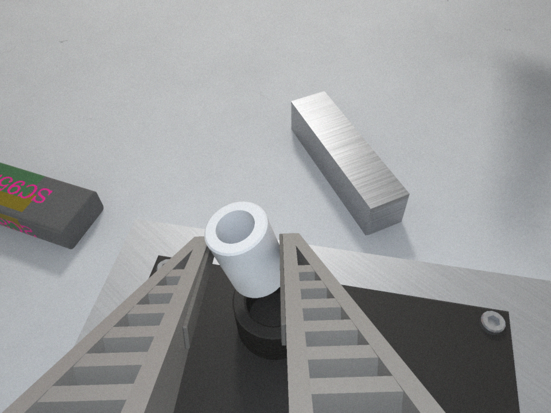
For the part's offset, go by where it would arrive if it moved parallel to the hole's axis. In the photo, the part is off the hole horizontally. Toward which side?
The left side
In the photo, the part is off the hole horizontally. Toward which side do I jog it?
The right side
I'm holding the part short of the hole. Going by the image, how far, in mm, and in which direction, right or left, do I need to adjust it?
3 mm, right
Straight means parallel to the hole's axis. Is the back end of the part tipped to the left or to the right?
left
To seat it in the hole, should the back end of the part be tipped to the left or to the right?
right
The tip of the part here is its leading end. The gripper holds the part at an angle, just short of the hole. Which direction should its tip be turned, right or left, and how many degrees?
Left, 12 degrees
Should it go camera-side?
Yes.
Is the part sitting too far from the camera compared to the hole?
Yes
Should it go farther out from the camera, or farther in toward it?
Farther in toward the camera, 3 mm.
